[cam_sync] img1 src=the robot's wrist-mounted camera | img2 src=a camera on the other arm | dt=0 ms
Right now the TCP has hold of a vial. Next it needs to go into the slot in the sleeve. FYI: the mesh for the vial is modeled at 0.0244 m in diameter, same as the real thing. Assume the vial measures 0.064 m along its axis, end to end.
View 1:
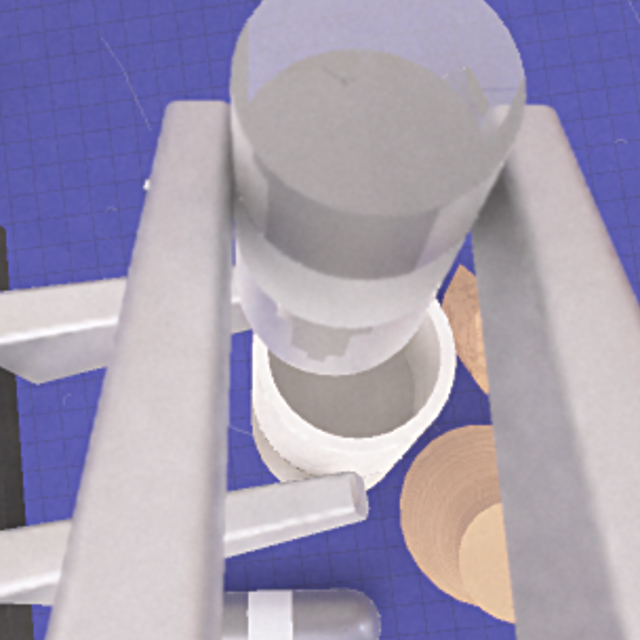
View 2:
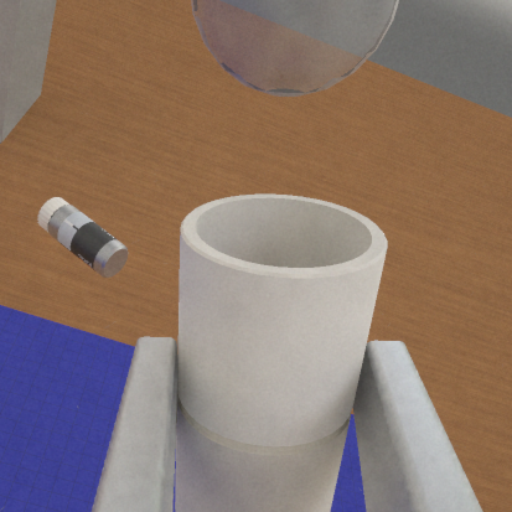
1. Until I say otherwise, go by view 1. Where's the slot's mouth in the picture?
(354, 350)

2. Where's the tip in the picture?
(326, 304)

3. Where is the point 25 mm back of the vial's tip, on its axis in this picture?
(341, 241)

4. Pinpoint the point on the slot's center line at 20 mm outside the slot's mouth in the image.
(367, 316)

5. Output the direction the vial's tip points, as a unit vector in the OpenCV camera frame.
[0.02, 0.41, 0.91]

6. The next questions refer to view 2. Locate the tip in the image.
(285, 92)

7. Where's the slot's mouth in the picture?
(283, 229)

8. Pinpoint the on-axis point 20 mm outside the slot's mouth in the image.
(299, 86)

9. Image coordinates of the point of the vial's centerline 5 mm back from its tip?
(289, 48)

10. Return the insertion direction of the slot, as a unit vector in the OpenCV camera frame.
[-0.03, 0.82, 0.57]

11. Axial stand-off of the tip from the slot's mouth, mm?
20.2 mm

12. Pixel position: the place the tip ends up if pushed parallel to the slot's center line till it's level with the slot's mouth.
(269, 242)

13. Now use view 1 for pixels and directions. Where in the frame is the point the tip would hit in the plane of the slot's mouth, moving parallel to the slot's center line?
(318, 340)

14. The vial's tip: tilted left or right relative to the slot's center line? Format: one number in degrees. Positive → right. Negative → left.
0

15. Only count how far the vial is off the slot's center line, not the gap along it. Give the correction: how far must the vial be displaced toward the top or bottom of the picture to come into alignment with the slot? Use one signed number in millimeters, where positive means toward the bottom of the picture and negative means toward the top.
+1.5 mm

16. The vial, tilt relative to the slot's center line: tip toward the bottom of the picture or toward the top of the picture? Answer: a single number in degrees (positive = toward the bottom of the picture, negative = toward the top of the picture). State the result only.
+1

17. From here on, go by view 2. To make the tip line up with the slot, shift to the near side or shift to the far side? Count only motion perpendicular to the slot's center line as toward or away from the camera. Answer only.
Far side

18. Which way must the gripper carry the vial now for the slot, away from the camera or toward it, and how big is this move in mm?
Away from the camera, 5.3 mm.
